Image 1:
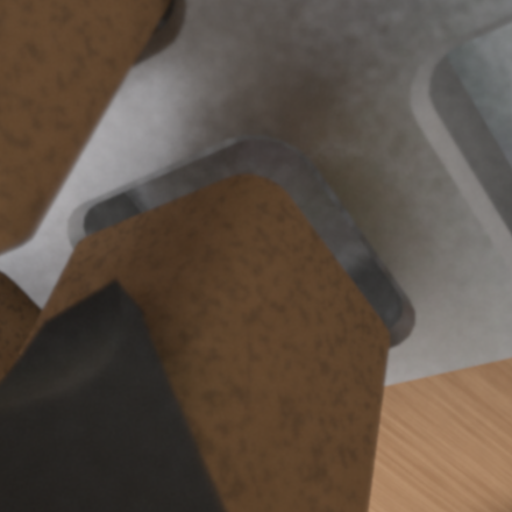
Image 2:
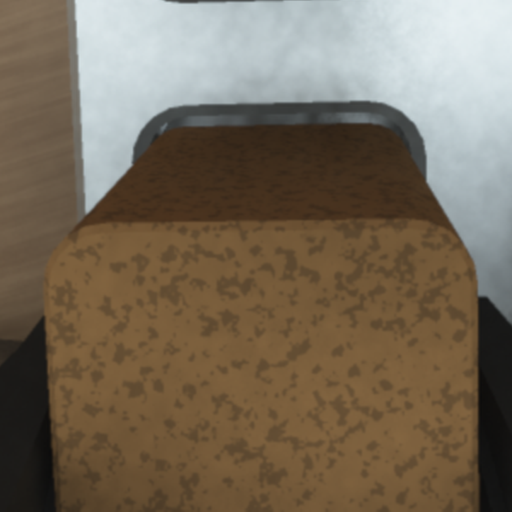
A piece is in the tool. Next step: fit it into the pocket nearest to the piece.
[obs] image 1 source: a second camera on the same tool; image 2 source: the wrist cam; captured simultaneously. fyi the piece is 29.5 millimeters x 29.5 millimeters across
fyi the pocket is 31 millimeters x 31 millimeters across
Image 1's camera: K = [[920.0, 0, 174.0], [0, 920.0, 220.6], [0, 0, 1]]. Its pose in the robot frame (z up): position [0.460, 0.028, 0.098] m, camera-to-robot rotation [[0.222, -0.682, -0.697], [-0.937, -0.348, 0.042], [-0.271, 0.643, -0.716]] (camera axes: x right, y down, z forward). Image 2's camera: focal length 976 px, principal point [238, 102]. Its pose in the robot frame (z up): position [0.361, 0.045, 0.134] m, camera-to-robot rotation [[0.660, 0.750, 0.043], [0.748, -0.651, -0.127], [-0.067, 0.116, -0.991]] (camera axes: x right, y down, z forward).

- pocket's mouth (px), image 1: [236, 277]
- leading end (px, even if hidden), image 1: [229, 295]
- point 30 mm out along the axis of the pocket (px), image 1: [165, 494]
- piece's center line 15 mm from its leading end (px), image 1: [197, 395]
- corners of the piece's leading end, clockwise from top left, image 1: [65, 246], [264, 164], [398, 346], [202, 396]
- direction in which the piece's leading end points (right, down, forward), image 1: [0.26, -0.64, 0.72]
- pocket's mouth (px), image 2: [279, 247]
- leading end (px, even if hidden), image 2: [278, 251]
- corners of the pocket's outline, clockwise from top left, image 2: [143, 118], [412, 113], [415, 374], [153, 375]
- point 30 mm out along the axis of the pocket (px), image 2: [271, 339]
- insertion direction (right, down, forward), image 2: [0.07, -0.12, 0.99]
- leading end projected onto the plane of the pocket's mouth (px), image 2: [279, 245]
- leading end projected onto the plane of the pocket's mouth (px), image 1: [234, 278]

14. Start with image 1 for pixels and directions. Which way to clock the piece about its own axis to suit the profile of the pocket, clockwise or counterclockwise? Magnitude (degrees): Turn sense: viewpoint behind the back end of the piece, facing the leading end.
0°

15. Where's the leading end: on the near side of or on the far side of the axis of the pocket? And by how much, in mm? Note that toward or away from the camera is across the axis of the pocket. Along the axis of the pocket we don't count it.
0 mm

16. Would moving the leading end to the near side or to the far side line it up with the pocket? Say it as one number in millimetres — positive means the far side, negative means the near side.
0

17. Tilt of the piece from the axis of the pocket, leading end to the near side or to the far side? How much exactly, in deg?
0°
